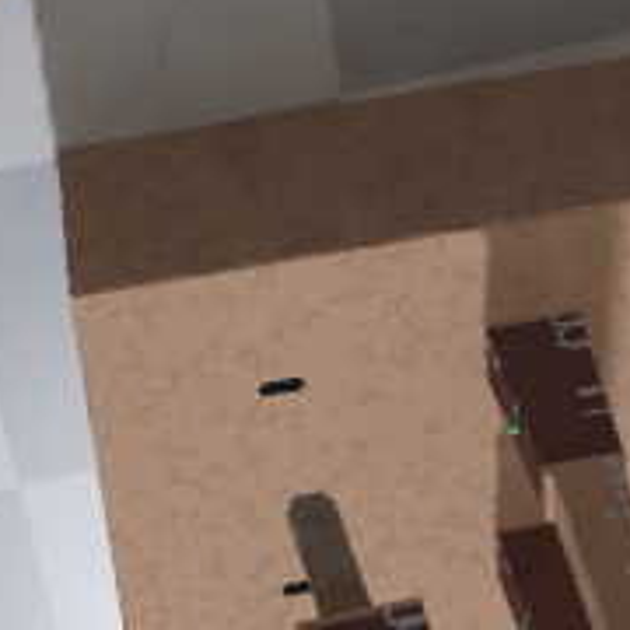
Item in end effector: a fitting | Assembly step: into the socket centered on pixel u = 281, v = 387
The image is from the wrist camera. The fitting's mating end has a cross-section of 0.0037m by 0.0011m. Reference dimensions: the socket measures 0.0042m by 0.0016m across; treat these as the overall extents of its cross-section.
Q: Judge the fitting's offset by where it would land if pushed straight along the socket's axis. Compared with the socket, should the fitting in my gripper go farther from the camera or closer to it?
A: It should go farther from the camera.
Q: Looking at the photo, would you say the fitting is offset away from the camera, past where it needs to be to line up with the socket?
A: No
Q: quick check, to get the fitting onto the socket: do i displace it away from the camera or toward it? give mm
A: away from the camera, 18 mm
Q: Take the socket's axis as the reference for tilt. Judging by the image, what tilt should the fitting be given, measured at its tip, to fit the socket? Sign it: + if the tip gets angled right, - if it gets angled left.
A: 6°
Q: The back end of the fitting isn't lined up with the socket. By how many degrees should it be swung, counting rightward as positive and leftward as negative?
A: -6°
